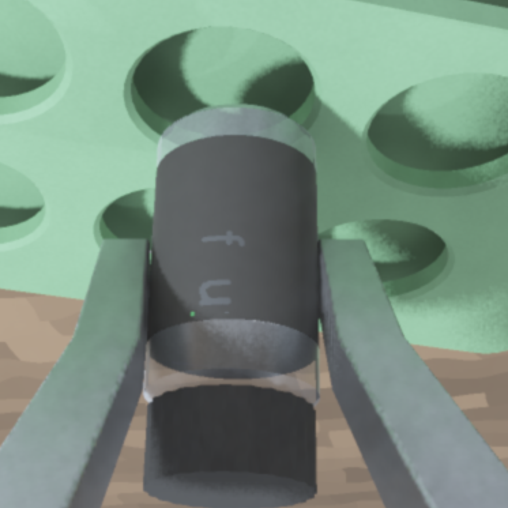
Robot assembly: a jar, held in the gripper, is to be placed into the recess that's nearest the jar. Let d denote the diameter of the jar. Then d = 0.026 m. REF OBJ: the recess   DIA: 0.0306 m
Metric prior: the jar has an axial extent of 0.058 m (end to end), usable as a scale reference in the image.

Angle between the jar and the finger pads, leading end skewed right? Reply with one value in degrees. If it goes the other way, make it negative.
2
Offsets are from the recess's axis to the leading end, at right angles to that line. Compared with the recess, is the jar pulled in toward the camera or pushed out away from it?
Pushed out
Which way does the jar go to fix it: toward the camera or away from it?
Toward the camera, 4.2 mm.
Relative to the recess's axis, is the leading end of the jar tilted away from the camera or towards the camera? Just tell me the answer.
Towards
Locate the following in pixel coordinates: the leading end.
(236, 141)
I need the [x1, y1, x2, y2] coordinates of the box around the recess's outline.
[130, 32, 315, 157]
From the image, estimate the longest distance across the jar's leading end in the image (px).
133
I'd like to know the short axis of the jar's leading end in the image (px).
71
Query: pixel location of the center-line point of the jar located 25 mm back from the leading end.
(233, 279)
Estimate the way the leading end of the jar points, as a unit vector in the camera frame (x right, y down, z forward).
[0.03, -0.91, 0.41]
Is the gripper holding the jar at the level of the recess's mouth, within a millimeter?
No
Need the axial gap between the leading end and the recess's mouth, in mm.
5.3
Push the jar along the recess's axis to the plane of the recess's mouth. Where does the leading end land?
(237, 117)
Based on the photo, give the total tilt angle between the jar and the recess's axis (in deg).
8
